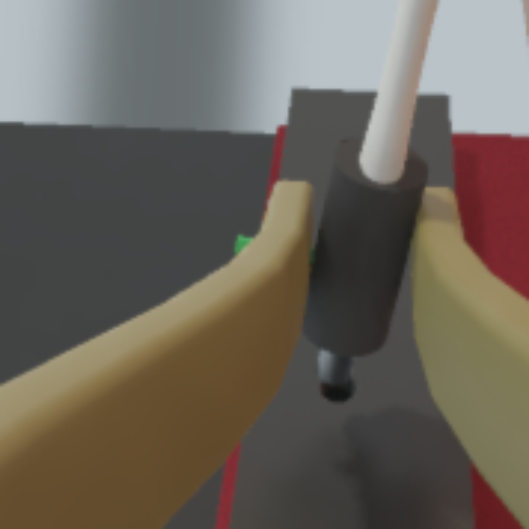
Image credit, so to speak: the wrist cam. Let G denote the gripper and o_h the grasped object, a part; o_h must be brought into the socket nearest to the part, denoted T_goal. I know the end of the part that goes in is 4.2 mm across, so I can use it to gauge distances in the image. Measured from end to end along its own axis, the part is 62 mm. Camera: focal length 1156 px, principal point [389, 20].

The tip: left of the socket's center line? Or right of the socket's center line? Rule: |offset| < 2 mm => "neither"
neither
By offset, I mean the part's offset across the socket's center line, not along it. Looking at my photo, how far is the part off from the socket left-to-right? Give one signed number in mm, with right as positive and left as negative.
-0.7 mm
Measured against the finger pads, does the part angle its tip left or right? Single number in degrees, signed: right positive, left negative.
-8.7
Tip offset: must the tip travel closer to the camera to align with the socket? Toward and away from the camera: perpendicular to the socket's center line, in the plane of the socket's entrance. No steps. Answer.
No
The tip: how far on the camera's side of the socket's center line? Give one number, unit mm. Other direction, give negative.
3.4
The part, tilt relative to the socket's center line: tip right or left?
Left
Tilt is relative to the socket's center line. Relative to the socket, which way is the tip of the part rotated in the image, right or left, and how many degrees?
Left, 8.8 degrees
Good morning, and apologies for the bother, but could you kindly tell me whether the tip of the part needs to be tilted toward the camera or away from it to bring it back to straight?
Away
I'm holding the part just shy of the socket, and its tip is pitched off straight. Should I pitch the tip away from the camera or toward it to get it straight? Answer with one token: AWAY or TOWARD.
AWAY
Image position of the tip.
[333, 373]
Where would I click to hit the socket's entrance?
[338, 387]
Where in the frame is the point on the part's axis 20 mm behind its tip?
[364, 238]
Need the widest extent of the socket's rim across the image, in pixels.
35
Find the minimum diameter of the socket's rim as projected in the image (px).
28
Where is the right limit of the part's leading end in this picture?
[350, 375]
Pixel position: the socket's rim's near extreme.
[338, 401]
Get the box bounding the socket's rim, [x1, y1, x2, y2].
[320, 373, 356, 401]
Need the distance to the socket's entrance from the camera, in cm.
15.3 cm
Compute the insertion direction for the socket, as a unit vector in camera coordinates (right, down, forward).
[-0.05, 0.85, 0.53]
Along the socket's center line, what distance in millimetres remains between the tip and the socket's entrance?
6.4 mm
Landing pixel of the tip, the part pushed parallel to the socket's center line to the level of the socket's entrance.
[332, 409]
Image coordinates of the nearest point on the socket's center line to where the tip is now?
[339, 351]
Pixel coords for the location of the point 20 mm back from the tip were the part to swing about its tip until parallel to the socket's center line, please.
[336, 249]
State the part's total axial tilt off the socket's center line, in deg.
11.1
